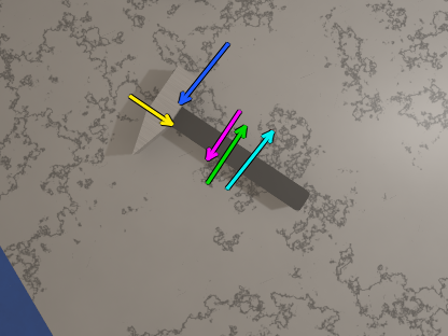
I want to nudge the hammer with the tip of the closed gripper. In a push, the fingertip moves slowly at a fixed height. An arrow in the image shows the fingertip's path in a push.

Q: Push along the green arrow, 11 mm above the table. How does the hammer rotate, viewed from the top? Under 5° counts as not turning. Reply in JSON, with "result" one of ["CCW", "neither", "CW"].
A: {"result": "CCW"}
